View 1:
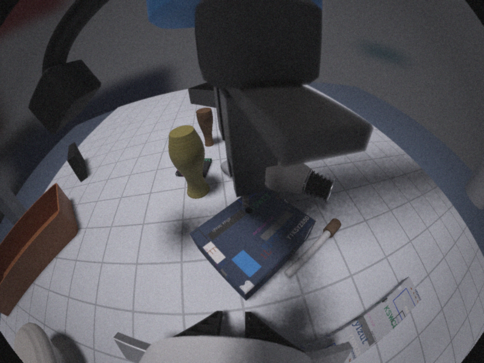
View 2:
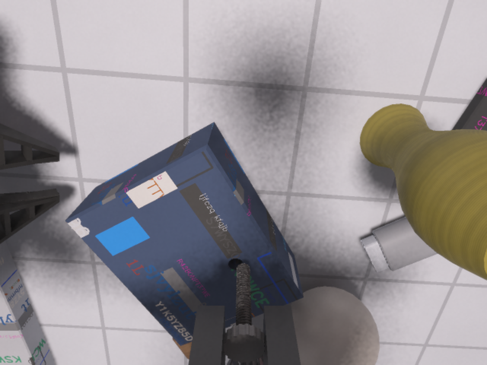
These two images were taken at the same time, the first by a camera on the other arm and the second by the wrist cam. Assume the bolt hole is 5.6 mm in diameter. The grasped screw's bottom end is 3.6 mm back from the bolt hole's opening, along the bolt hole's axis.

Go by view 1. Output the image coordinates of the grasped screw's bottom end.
(246, 205)
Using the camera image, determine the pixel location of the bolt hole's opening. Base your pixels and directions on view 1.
(248, 210)
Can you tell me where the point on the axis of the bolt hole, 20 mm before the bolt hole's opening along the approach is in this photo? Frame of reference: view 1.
(248, 192)
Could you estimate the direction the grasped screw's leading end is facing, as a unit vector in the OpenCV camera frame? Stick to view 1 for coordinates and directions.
[0.05, 0.74, 0.67]
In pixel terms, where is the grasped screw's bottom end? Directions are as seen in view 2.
(243, 268)
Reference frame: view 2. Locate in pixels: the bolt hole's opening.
(235, 264)
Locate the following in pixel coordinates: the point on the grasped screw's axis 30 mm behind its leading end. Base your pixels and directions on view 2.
(244, 338)
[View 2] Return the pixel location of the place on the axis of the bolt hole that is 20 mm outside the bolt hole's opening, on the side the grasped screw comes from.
(234, 305)
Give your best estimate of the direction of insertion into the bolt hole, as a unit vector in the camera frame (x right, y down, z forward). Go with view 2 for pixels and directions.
[0.00, -0.43, 0.90]
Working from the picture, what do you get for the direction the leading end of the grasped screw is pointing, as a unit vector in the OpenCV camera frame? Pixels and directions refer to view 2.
[-0.01, -0.44, 0.90]
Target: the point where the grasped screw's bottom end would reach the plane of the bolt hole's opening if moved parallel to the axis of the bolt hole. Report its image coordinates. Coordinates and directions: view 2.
(243, 262)
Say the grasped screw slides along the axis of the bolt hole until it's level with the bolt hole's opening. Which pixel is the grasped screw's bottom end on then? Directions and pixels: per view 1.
(246, 208)
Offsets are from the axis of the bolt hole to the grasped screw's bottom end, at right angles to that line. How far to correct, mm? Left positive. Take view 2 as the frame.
3 mm
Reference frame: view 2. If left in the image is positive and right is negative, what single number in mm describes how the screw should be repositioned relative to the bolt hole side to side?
+3 mm
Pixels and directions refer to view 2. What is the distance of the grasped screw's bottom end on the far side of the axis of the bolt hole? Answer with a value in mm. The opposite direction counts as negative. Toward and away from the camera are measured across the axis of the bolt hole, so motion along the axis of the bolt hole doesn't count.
-1
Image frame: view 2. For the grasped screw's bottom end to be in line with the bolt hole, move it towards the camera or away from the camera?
away
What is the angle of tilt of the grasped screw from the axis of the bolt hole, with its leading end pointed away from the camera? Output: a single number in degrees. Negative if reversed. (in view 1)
-0.5
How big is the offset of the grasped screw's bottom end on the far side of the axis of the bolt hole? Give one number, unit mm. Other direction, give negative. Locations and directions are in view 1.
3
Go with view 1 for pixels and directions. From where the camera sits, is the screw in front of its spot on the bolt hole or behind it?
behind
